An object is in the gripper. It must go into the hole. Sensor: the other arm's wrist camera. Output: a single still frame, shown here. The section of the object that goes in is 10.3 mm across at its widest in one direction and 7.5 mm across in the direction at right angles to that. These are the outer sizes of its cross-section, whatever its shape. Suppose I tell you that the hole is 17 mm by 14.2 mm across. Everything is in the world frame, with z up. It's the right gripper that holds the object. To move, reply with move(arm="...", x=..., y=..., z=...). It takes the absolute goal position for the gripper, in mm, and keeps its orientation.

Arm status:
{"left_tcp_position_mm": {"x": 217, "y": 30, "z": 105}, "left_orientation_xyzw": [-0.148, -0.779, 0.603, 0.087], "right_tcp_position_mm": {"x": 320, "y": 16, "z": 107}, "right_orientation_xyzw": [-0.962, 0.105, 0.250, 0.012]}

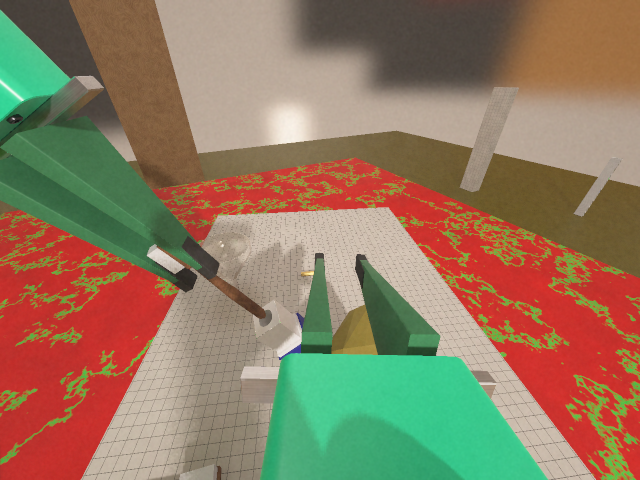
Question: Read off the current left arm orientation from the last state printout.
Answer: [-0.148, -0.779, 0.603, 0.087]
